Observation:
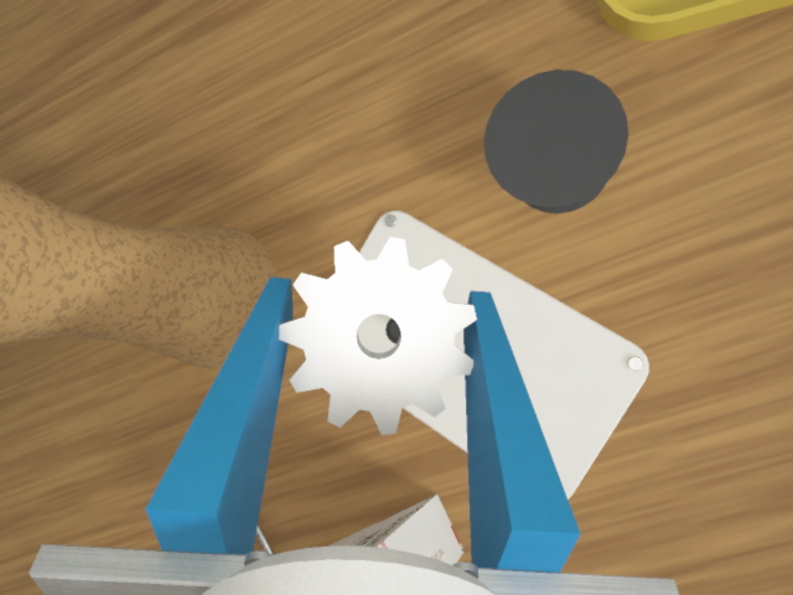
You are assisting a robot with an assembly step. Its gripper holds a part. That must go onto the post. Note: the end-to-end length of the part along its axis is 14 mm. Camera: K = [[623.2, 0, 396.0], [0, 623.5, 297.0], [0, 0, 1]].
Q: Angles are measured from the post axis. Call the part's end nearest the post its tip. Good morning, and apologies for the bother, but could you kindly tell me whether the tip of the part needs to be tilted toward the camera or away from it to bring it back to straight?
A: Toward

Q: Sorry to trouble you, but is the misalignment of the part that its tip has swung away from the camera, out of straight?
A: Yes

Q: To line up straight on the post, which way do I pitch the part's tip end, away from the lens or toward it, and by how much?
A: Toward the lens, 20°

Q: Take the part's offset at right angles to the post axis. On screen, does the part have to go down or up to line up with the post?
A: Up

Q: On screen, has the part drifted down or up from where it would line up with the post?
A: Down

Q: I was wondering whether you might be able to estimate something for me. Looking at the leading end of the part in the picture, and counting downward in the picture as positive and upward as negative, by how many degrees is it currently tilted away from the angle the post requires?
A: -5°
